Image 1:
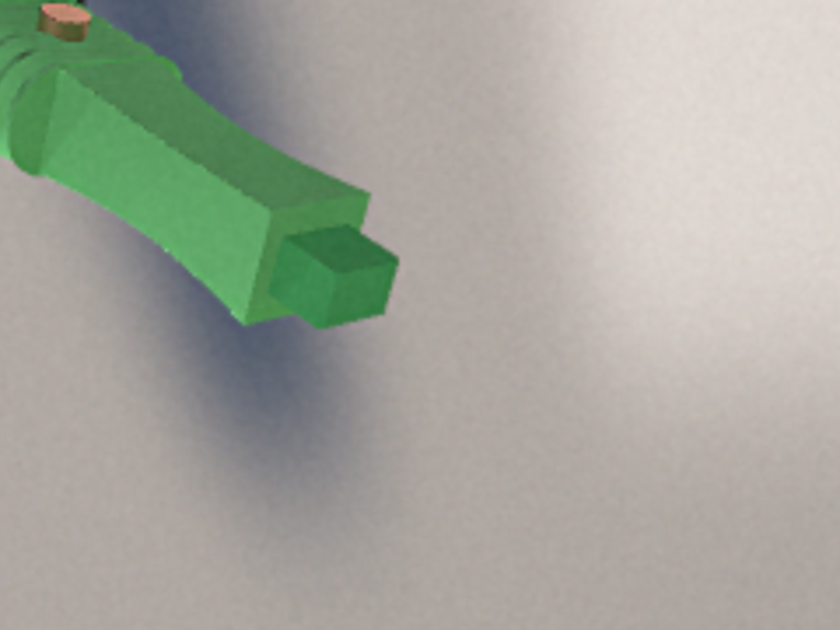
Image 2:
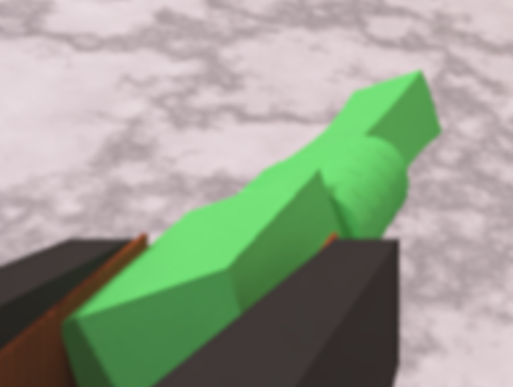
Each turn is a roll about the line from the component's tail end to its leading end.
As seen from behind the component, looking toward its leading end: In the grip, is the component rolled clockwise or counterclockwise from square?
Counterclockwise
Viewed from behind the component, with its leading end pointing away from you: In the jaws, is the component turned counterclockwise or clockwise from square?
Counterclockwise
